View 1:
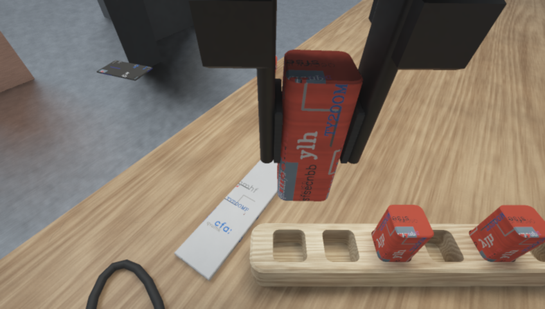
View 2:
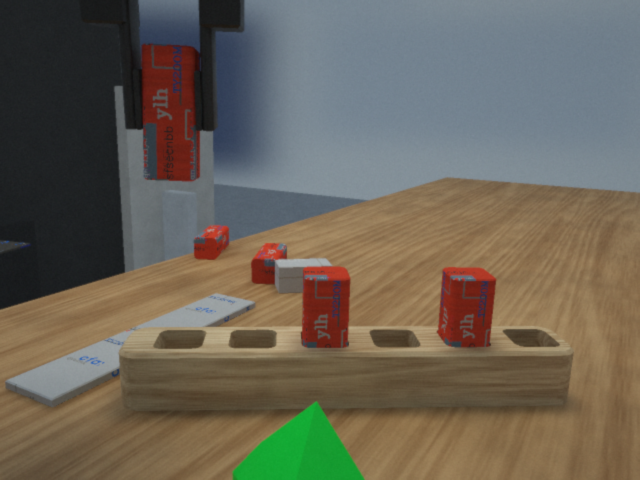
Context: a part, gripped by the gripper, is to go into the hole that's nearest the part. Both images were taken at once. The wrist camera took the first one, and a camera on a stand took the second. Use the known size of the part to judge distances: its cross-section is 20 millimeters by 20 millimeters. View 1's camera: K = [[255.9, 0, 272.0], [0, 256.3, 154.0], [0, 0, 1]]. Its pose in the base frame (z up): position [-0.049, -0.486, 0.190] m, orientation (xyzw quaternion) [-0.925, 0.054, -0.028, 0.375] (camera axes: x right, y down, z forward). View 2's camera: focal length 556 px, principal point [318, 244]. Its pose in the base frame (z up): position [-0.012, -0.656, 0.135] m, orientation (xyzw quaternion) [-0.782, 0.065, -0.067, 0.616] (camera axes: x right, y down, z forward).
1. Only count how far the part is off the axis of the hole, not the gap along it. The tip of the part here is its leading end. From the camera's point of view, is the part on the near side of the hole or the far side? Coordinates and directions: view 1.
The near side.
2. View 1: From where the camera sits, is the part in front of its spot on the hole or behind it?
in front
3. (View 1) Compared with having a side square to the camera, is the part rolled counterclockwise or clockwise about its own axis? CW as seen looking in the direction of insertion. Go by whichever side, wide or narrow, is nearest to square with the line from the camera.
Counterclockwise
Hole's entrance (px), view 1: [289, 245]
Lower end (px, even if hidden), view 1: [301, 182]
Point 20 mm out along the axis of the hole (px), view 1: [291, 229]
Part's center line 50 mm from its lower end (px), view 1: [321, 65]
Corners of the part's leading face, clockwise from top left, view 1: [278, 165], [320, 166], [327, 201], [279, 200]
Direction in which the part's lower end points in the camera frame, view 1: [-0.03, 0.72, 0.69]
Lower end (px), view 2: [172, 178]
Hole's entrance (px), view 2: [180, 339]
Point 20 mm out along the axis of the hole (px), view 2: [179, 296]
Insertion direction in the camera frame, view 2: [-0.02, 0.97, 0.23]
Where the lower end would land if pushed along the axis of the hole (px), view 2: [178, 344]
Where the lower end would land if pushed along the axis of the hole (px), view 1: [290, 255]
